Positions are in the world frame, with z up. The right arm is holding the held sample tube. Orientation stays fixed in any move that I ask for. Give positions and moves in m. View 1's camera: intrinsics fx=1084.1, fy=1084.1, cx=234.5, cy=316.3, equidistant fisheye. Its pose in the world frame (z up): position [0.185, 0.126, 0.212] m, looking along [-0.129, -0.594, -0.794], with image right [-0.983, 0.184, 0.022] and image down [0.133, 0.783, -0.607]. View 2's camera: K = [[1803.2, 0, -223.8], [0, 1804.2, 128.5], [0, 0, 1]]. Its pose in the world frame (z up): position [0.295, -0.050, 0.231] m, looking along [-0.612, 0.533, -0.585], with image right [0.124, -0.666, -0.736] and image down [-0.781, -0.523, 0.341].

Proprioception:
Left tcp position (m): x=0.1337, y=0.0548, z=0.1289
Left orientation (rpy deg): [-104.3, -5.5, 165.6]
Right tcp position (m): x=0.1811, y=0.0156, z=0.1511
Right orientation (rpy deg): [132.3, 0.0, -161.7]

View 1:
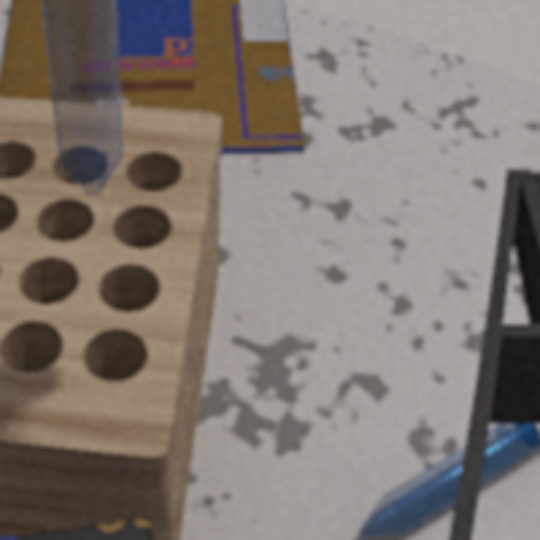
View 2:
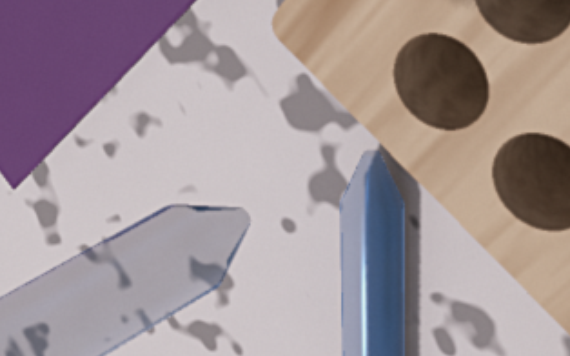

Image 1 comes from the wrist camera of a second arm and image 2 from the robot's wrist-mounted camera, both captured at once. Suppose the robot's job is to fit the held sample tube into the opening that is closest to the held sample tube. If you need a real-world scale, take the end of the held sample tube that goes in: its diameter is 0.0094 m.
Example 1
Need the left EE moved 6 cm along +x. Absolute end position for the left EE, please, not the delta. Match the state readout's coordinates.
x=0.1937, y=0.0548, z=0.1289
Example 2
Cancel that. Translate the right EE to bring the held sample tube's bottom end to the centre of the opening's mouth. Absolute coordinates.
x=0.1805, y=0.0170, z=0.1100
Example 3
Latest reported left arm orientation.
[-104.3, -5.5, 165.6]
